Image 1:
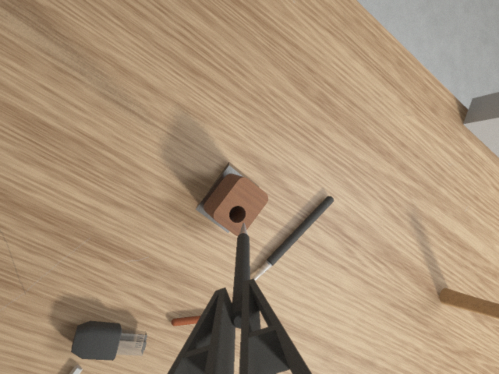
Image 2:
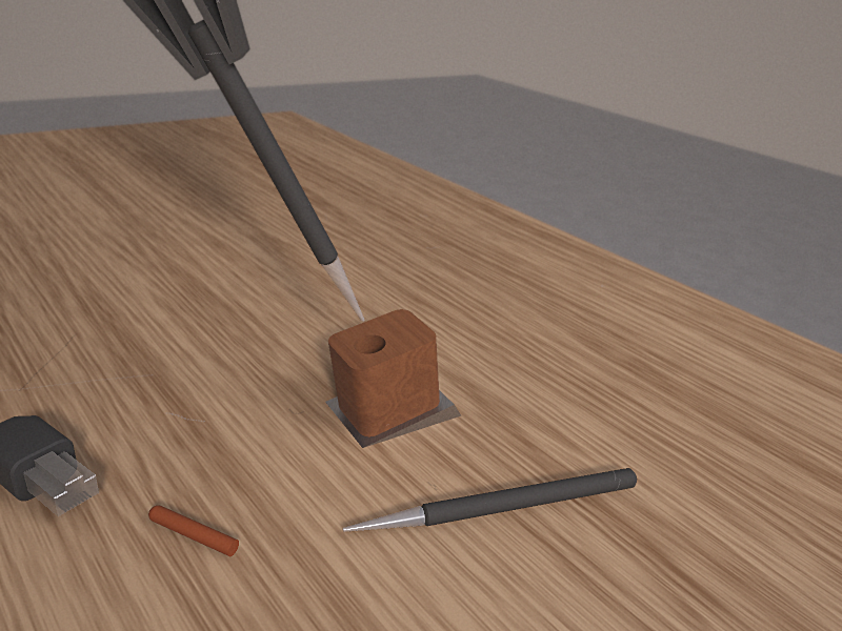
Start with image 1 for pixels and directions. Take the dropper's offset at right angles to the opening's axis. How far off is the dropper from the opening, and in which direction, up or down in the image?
3.0 mm down
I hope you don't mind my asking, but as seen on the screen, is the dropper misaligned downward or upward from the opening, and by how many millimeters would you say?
Downward, 3.0 mm
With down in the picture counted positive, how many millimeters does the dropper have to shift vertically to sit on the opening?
-3.0 mm
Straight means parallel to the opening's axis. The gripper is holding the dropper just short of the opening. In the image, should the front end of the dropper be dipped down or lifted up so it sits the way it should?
down
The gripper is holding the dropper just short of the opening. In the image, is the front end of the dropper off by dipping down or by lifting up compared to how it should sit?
up
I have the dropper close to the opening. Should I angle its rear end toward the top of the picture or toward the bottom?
Top
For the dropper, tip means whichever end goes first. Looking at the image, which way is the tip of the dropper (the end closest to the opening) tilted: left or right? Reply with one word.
right
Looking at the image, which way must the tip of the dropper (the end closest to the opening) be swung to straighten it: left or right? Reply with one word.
left
